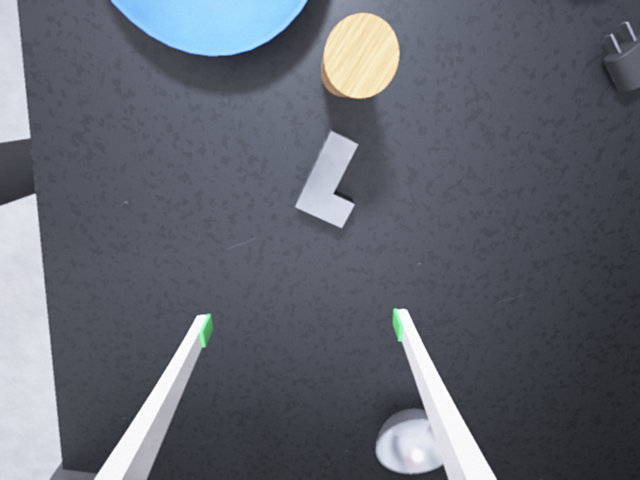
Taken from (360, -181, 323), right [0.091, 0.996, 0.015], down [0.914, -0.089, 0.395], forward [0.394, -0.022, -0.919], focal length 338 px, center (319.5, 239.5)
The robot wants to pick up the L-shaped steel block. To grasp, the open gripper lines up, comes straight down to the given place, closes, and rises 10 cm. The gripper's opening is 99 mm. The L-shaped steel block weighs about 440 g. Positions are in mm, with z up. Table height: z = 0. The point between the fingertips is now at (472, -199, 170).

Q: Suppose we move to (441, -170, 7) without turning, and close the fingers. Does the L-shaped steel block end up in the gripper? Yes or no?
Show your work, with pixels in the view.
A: Open fingertips: (282, 187) and (386, 184)
Their height above the table: 7 mm
Way in: clear.
The fingers overlap it by 16 mm from their tips.
Width at the pads: 32 mm
Once gripped, the pads press on it about 15° from head-on.
Weight: about 440 g
Center of mass: (327, 182), 8 mm horizontally from the middle of where it's gripped
The pads can hold that.
Answer: Yes

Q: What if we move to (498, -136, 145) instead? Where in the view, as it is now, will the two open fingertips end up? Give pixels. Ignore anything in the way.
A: (328, 322) and (482, 317)

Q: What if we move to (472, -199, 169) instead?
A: (212, 320) and (392, 315)

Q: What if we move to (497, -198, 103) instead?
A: (245, 293) and (376, 289)

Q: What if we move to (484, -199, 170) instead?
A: (216, 339) and (393, 333)

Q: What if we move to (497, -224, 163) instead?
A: (182, 353) and (348, 348)

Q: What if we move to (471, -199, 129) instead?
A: (229, 282) and (379, 277)

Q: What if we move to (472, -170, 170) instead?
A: (265, 316) and (446, 311)

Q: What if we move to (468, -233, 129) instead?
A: (177, 281) and (327, 277)
